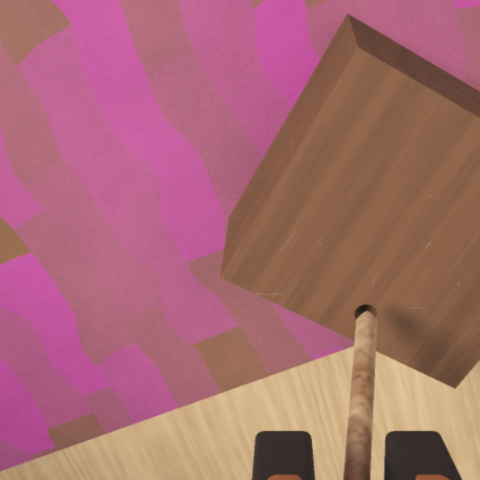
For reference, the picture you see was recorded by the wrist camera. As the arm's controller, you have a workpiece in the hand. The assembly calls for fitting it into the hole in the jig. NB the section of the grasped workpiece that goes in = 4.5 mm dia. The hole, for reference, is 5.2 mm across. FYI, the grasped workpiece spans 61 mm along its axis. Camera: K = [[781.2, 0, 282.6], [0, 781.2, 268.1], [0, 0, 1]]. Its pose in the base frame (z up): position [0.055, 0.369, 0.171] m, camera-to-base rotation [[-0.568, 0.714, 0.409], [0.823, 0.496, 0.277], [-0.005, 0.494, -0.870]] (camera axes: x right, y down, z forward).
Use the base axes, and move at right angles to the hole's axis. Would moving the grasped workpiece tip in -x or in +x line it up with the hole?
+x
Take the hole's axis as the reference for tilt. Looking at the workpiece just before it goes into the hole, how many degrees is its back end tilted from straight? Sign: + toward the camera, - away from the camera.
-4°
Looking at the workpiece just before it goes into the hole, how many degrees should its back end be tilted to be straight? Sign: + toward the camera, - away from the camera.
+4°
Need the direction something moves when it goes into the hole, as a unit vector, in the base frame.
[0.00, 0.00, -1.00]
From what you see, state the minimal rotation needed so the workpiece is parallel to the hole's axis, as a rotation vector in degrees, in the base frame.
[-3, -8, 0]
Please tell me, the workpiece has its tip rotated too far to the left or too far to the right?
Too far to the right.
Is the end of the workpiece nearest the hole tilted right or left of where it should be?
right
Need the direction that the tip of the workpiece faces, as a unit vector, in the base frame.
[-0.14, 0.05, -0.99]
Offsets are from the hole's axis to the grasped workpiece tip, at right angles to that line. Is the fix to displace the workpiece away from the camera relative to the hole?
Yes
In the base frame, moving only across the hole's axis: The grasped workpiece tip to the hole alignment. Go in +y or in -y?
+y
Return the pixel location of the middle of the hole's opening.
x=365, y=314
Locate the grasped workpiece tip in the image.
x=367, y=314
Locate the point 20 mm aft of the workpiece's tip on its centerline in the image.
x=363, y=377
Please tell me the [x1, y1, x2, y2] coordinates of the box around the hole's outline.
[354, 304, 377, 323]
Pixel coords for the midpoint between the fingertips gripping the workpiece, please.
x=347, y=474
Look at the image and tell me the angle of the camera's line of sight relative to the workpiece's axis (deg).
38
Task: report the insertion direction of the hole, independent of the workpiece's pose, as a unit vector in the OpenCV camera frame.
[0.00, -0.49, 0.87]
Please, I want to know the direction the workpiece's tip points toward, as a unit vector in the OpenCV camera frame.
[0.13, -0.56, 0.82]
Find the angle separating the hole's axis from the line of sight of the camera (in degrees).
33
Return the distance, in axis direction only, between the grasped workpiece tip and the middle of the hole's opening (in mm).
9.1
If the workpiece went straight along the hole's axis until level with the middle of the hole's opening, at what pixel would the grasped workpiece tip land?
x=363, y=293
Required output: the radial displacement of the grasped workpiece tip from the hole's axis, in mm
5.7
